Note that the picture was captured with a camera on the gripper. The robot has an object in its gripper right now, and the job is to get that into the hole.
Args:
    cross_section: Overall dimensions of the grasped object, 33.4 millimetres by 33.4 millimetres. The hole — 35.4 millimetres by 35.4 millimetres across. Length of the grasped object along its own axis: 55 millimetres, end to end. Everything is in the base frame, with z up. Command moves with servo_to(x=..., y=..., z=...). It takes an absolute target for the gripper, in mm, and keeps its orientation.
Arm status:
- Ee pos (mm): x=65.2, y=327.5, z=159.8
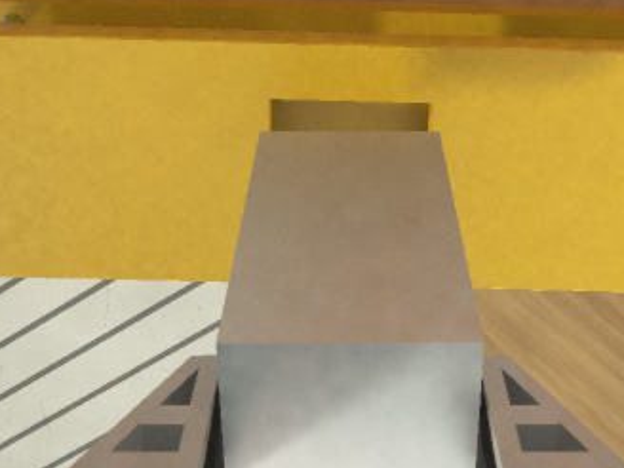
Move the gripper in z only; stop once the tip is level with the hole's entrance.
servo_to(x=65.2, y=327.5, z=135.2)
